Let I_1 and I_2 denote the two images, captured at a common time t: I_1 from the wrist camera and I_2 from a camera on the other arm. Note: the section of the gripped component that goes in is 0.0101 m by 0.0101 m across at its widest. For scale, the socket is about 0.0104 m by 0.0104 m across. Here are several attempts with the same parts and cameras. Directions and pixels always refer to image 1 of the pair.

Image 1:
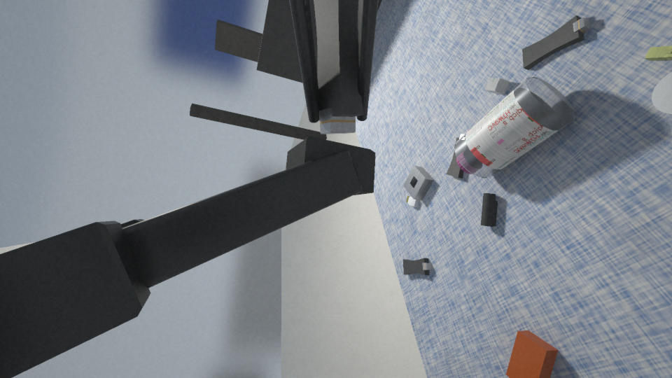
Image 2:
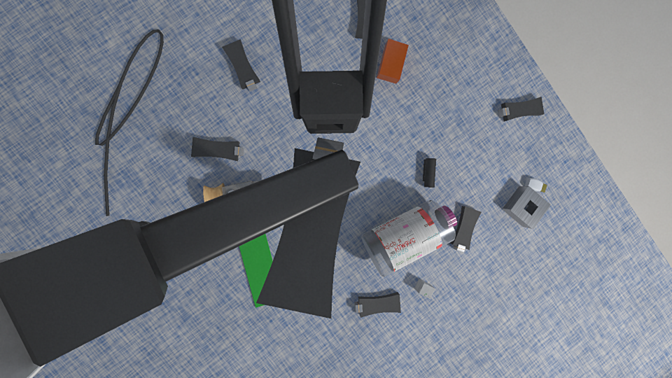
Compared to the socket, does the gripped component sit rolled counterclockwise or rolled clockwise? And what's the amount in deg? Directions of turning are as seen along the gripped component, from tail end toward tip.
clockwise, 1°
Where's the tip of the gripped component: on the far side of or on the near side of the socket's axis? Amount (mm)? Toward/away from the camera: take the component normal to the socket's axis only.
far side, 1 mm
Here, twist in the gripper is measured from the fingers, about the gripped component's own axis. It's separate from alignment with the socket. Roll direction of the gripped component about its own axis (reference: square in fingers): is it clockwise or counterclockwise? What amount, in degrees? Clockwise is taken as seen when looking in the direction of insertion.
counterclockwise, 25°
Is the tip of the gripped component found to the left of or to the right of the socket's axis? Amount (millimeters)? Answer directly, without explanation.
right, 2 mm
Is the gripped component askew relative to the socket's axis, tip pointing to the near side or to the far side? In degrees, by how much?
far side, 17°

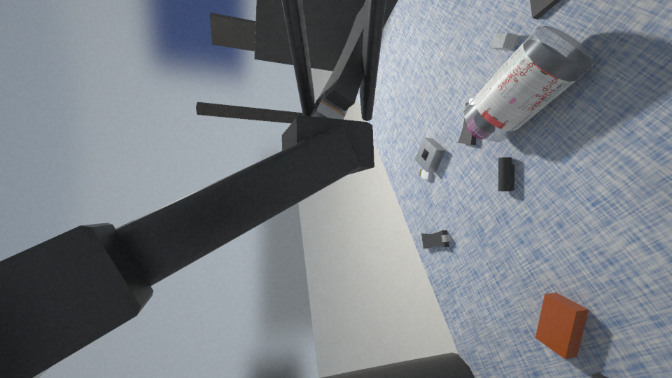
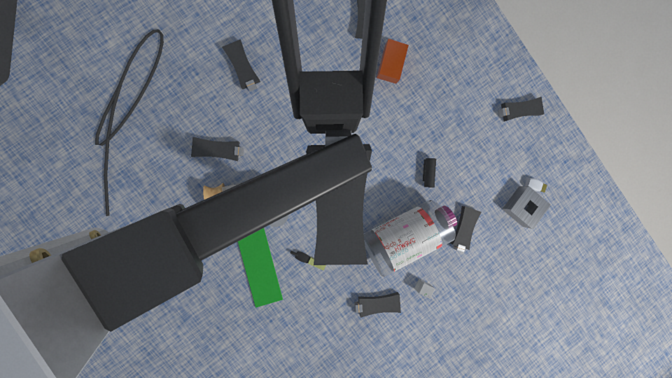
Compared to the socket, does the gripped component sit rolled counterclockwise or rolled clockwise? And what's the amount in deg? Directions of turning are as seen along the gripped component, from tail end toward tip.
counterclockwise, 1°
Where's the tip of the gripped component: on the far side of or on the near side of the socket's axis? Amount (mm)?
far side, 3 mm
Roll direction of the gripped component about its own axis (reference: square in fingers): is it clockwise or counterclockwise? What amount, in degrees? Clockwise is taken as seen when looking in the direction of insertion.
counterclockwise, 27°
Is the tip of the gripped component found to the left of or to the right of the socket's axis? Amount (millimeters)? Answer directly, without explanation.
left, 1 mm
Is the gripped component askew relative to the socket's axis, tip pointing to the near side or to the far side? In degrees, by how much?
near side, 10°

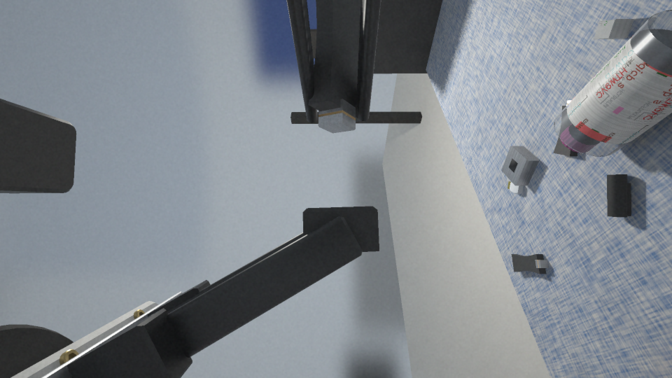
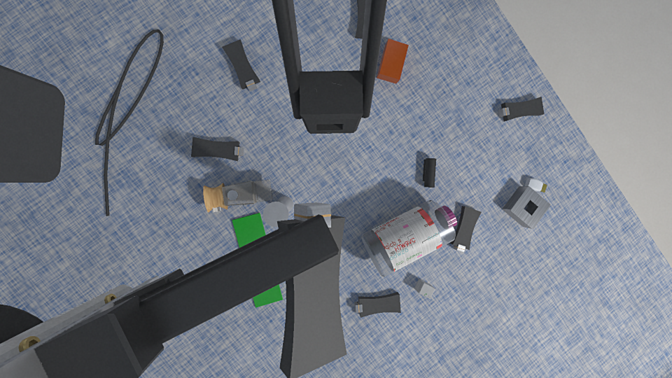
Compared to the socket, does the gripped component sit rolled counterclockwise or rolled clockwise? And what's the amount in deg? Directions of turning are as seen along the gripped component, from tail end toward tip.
clockwise, 35°
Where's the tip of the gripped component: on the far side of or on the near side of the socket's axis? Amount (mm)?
near side, 7 mm
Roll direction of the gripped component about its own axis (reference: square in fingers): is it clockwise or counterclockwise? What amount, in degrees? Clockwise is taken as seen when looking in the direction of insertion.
clockwise, 29°
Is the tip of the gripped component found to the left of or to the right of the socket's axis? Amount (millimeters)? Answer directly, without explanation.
right, 1 mm
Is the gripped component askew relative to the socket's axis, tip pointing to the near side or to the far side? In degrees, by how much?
0°

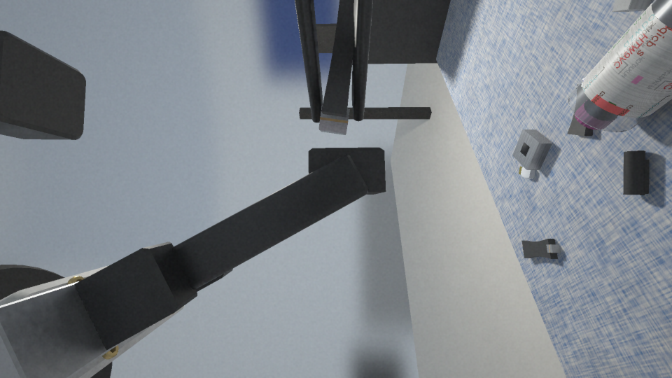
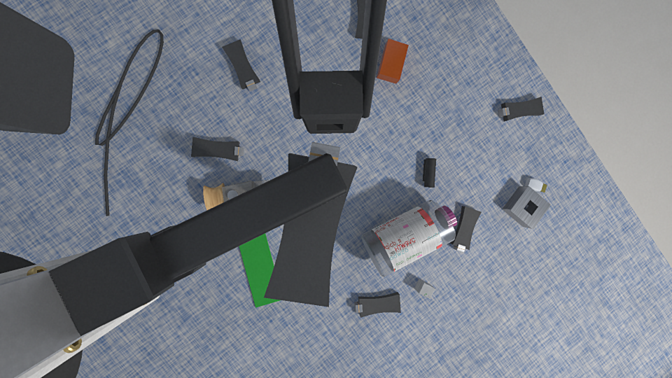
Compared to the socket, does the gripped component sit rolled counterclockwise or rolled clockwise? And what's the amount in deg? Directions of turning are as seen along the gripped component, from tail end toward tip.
clockwise, 4°
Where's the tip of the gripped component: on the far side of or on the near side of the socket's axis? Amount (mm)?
near side, 2 mm
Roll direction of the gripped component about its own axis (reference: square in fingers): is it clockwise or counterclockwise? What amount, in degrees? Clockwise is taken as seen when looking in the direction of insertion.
clockwise, 1°
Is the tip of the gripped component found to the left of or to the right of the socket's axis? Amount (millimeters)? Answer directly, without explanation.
left, 4 mm
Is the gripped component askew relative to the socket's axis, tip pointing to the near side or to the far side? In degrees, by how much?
far side, 11°
